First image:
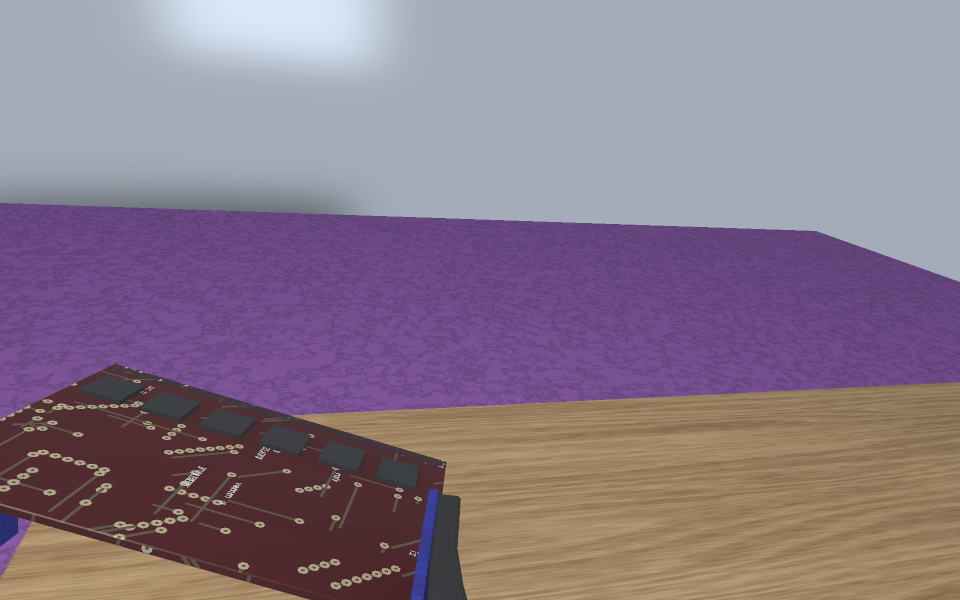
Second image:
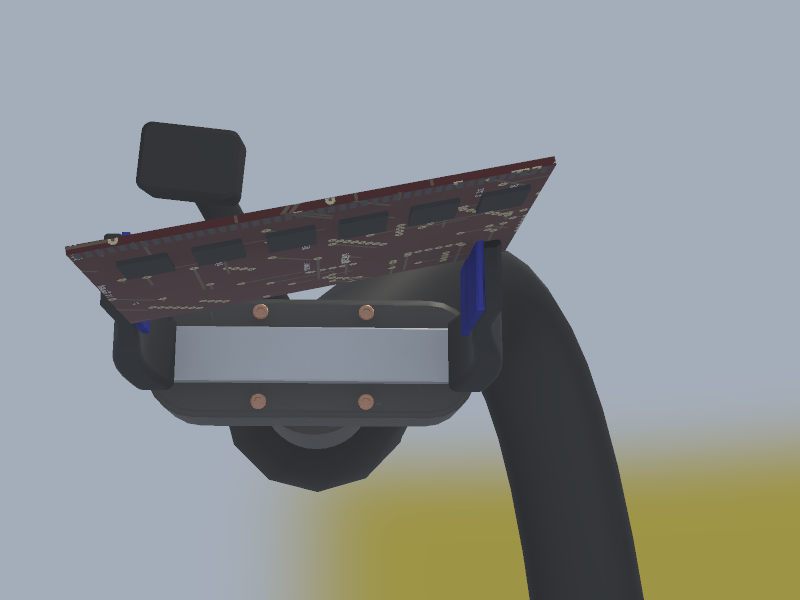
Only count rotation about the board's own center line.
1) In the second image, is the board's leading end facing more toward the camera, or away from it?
toward

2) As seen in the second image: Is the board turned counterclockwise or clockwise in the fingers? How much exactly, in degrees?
counterclockwise, 12°

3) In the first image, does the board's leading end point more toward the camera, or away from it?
away
